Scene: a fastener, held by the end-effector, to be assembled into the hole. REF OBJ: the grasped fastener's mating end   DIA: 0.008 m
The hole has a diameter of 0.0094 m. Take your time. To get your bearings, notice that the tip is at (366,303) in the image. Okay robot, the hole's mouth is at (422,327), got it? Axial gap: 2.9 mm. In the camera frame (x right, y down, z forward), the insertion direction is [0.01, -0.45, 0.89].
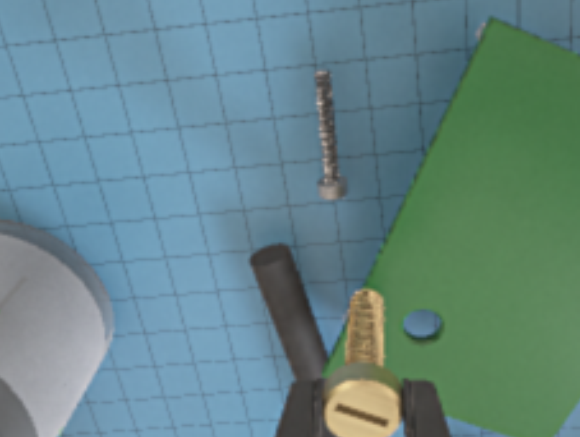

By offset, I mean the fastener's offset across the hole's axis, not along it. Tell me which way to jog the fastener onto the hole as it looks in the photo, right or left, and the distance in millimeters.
Right, 13 millimeters
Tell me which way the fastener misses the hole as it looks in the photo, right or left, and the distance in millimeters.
Left, 13 millimeters
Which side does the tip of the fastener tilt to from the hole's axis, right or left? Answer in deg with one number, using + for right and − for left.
1
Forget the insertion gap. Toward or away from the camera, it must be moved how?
Away from the camera
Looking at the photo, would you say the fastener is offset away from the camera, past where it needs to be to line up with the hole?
No
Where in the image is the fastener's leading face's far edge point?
(367,317)
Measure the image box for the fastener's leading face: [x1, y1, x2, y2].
[350, 289, 383, 317]
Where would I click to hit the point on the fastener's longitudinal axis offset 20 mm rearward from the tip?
(364,356)
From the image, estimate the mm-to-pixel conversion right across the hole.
4.1
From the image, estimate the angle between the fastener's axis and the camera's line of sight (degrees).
33
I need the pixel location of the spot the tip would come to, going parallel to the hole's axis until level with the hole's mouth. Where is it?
(366,296)
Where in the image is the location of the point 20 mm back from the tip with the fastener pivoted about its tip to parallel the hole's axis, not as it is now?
(366,356)
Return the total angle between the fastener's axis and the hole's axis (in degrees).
1
